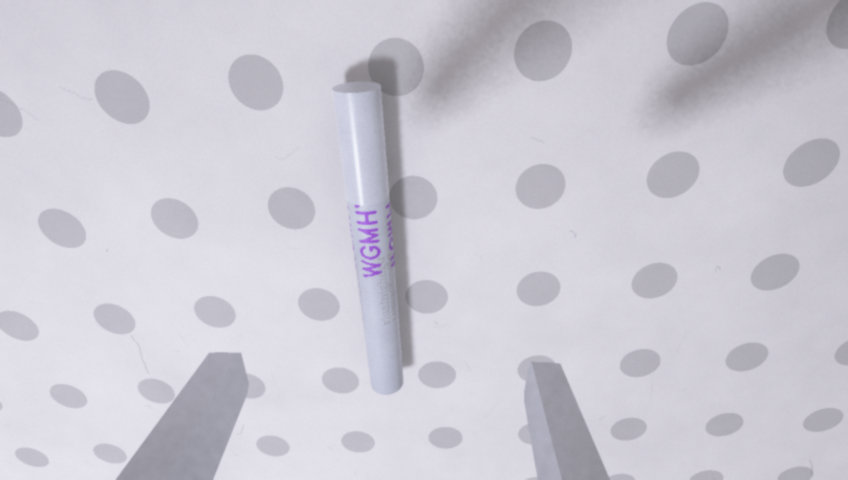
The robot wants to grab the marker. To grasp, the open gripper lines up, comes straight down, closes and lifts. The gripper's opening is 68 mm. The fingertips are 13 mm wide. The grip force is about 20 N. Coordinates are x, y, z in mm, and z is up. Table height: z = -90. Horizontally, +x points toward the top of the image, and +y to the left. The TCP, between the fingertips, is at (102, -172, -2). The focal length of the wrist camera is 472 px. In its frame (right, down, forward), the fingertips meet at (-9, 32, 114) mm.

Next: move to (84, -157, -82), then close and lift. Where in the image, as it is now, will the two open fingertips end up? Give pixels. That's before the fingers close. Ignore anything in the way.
(286, 252) and (453, 257)

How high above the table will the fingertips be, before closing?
8 mm

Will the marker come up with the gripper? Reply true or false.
true
